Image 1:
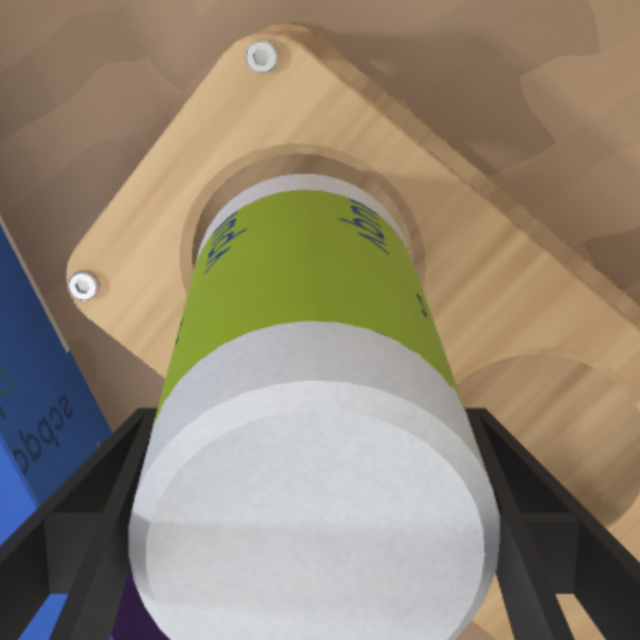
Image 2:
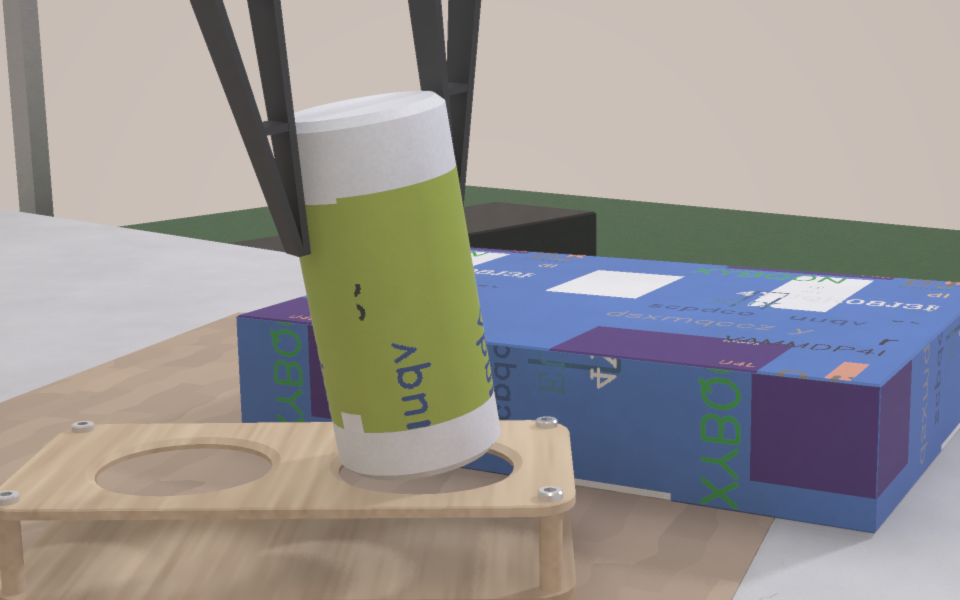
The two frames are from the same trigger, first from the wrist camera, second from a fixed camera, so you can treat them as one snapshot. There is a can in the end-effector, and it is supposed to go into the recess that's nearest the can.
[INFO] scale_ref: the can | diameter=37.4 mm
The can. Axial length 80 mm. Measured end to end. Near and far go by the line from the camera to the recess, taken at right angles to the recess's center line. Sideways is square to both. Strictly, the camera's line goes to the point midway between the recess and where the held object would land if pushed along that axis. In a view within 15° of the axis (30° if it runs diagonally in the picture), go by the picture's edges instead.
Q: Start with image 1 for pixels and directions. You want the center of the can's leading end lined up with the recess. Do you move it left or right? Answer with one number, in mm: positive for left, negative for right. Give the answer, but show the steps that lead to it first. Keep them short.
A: Leading end at x=303, y=273, recess at x=300, y=266
Gap along the axis ≈ 3.0 mm
Pushed straight in, it lands at x=305, y=268
Its miss has a component of 5.7 px right
Scale that way ≈ 5.61 px/mm
Offset = 5.7 / 5.61 = 1.0 mm
=> +1.0
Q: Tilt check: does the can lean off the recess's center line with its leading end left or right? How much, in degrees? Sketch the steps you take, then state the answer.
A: Leading end at x=303, y=273
50 mm back along its center line: x=309, y=412
If it were straight, that would be at x=249, y=399
The difference has a component of 60.3 px right
At about 7.86 px/mm, that's 60.3 / 7.86 = 7.7 mm
Its rear end leans asin(7.7 / 50) = 9° that way, so its leading end points left
=> Left, 9 degrees
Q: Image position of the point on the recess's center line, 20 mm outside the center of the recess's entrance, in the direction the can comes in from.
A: x=283, y=305
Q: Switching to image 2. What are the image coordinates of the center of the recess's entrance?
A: x=426, y=462
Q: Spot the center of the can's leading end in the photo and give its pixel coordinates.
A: x=421, y=450
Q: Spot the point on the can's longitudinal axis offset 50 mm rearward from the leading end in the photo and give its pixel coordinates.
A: x=382, y=240
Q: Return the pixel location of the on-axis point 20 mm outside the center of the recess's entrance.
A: x=424, y=378
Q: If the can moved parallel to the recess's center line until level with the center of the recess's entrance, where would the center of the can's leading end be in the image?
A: x=421, y=463
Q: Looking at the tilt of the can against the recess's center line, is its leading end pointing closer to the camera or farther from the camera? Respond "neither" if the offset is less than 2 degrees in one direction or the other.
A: Farther
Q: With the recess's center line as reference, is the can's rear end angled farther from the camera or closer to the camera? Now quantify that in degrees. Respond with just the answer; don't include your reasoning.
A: Closer, 3 degrees
